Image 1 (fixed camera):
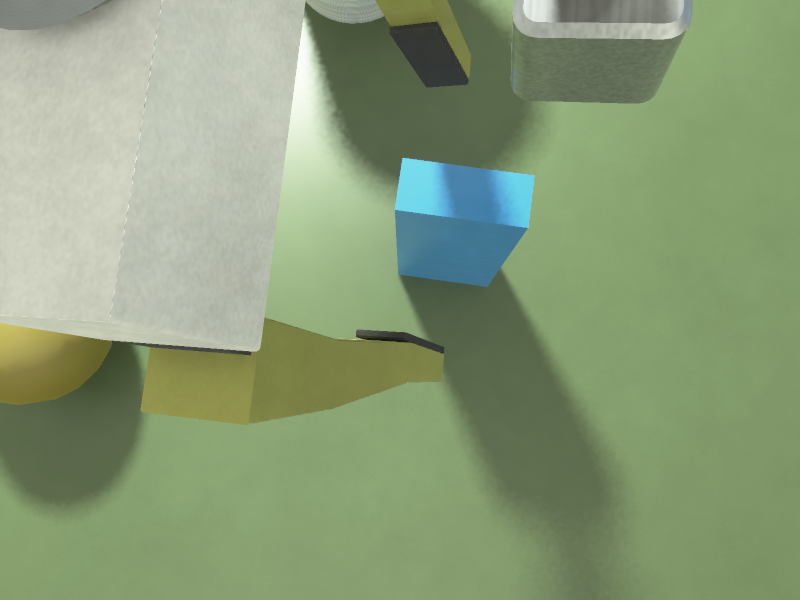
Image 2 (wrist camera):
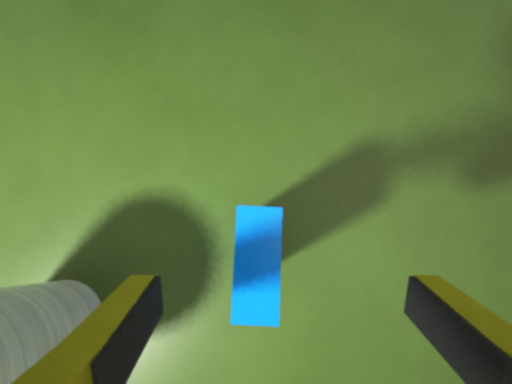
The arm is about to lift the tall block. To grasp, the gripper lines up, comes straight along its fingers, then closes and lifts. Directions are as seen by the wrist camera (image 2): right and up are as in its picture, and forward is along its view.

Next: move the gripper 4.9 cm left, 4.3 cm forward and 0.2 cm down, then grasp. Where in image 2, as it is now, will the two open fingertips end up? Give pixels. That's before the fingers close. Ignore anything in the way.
(96, 261) and (256, 261)

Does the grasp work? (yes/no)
no
